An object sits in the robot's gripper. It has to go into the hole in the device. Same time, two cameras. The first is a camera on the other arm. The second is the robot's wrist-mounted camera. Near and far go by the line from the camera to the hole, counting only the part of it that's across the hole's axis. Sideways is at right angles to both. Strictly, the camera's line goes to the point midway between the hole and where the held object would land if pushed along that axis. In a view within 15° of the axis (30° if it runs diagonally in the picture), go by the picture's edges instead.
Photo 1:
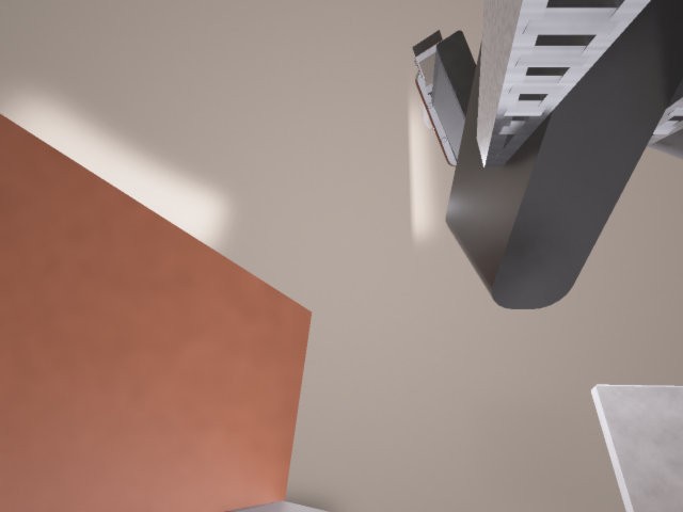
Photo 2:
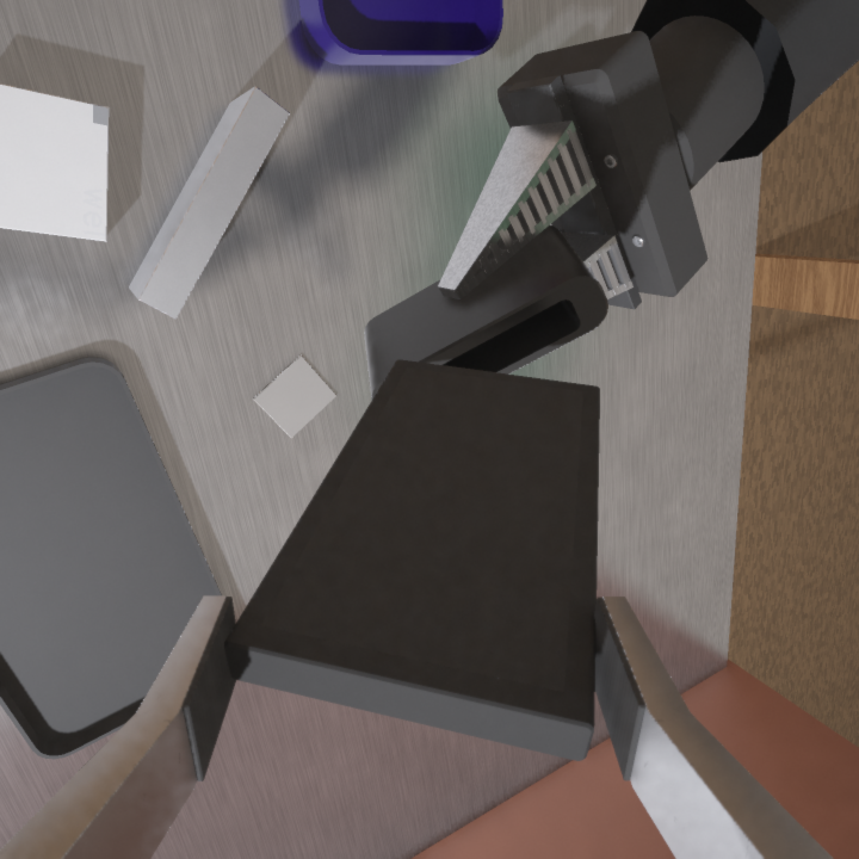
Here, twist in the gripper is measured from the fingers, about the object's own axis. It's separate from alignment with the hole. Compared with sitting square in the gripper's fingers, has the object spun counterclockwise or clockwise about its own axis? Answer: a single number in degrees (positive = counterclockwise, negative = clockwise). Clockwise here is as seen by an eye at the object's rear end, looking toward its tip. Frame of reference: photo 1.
-1

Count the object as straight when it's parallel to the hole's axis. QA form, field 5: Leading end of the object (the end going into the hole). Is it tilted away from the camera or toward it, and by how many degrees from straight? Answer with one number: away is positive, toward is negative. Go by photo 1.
-19°

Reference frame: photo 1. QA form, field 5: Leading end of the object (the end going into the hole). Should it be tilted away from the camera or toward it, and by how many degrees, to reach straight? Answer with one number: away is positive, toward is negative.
19°

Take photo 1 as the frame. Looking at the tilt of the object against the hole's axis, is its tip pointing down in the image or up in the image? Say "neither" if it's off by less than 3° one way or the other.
Up

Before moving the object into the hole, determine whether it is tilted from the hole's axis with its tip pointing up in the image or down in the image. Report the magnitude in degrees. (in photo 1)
Up, 9°

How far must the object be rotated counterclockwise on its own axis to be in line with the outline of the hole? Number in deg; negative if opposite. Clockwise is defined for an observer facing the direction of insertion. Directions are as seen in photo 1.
+30

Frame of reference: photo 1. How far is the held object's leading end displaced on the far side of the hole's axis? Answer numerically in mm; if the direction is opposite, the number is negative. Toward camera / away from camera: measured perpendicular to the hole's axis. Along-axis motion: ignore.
+2.7

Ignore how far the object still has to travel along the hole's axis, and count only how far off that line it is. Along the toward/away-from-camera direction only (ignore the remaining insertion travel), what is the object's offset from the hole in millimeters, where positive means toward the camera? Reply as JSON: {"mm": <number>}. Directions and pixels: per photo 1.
{"mm": -2.7}
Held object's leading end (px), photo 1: [480, 116]
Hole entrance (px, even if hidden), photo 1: [493, 125]
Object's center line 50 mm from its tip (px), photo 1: [465, 128]
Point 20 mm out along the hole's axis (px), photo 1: [472, 115]
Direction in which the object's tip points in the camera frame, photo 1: [-0.25, 0.29, -0.92]
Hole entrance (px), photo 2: [485, 360]
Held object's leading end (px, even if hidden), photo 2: [493, 386]
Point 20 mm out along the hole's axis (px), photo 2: [498, 394]
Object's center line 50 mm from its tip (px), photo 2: [464, 482]
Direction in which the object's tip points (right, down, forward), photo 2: [0.23, -0.53, 0.82]
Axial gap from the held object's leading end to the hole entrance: 19.0 mm
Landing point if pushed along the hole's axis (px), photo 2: [481, 354]
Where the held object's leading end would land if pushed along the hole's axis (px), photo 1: [502, 125]

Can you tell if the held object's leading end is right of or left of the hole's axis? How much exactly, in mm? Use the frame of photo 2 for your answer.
Left, 0.5 mm

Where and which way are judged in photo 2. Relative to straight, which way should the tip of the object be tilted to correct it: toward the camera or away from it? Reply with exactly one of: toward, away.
toward
